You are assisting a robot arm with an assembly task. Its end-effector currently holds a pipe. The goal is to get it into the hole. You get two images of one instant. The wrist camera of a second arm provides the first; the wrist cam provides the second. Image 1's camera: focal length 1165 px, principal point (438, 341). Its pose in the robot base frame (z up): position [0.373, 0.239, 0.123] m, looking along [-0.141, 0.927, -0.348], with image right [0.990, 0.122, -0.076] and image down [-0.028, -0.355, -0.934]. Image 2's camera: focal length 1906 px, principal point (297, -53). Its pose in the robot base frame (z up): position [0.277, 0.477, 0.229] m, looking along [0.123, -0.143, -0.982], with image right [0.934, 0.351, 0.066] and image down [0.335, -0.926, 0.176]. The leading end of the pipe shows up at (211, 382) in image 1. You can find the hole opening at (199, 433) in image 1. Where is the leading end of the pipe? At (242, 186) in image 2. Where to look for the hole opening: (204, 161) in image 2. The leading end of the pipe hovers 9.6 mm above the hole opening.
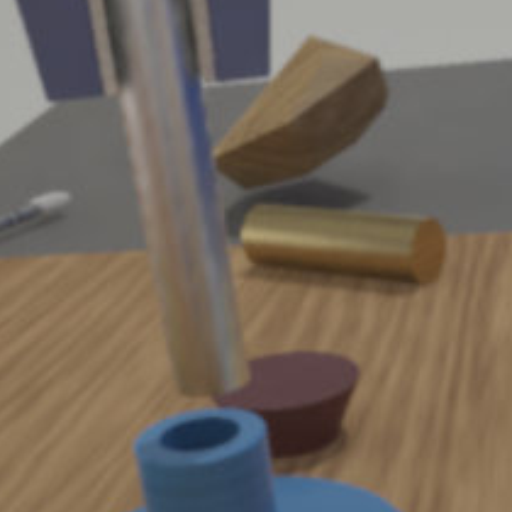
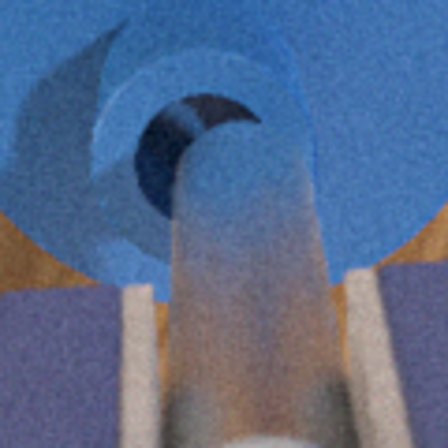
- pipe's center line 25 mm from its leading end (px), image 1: (188, 248)
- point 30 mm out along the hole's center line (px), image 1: (174, 276)
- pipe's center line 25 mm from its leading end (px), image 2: (248, 272)
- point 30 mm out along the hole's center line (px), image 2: (211, 257)
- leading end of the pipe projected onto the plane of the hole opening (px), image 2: (238, 159)
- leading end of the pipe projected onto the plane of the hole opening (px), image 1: (219, 430)
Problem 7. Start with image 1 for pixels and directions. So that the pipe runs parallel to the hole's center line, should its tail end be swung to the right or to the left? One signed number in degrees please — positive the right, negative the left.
1
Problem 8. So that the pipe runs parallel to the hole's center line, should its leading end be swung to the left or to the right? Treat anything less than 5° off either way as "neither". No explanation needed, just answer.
neither
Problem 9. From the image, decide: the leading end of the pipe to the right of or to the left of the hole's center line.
right
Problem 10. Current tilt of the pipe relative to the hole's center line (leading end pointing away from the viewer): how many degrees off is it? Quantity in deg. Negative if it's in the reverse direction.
0
